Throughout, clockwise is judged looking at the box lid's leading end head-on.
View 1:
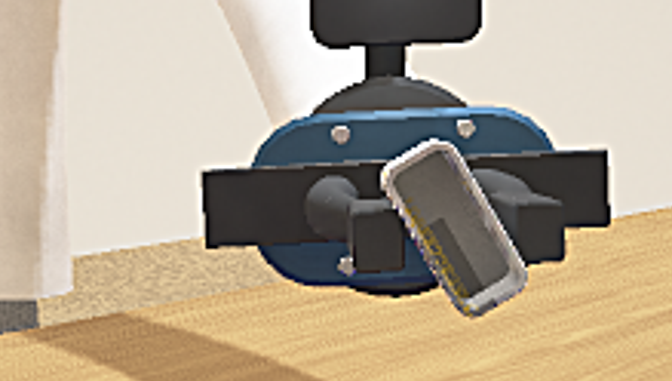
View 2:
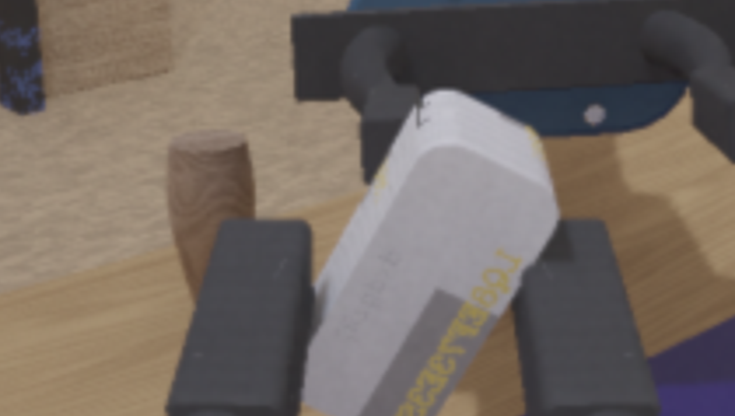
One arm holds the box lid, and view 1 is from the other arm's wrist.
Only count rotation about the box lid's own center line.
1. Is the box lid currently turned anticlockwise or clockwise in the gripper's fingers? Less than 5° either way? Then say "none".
Anticlockwise
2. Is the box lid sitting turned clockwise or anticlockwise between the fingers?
Anticlockwise
